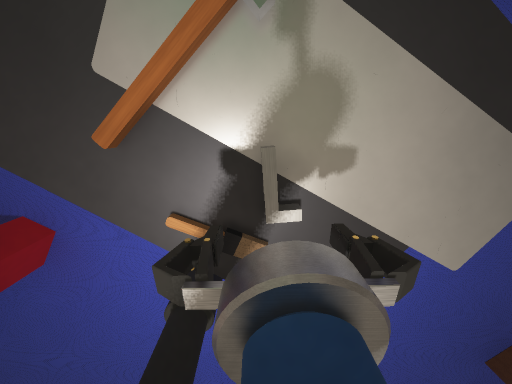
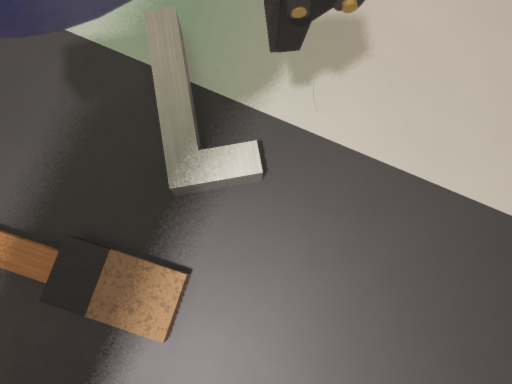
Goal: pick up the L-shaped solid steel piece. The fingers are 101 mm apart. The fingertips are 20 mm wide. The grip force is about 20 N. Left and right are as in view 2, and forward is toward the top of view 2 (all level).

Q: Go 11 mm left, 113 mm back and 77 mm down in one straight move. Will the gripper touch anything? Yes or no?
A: No
